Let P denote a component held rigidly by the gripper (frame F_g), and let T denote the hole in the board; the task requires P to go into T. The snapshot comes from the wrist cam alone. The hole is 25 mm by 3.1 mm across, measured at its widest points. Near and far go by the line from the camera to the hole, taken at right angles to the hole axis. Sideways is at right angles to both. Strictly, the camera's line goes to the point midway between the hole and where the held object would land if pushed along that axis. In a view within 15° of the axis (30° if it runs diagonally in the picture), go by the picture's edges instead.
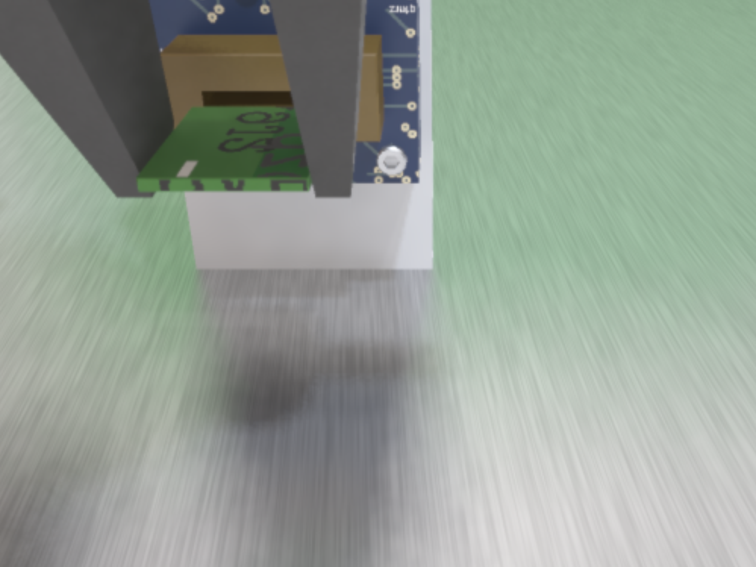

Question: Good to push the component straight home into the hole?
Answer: Yes. It's lined up and straight, so slide it straight in.
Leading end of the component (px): [263, 112]
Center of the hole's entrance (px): [272, 99]
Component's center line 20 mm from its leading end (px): [239, 154]
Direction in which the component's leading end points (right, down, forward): [0.00, -0.49, 0.87]
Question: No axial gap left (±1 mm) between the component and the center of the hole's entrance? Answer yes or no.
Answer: No
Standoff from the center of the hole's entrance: 9 mm
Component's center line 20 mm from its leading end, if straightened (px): [240, 154]
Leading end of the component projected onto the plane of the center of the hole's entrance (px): [271, 97]
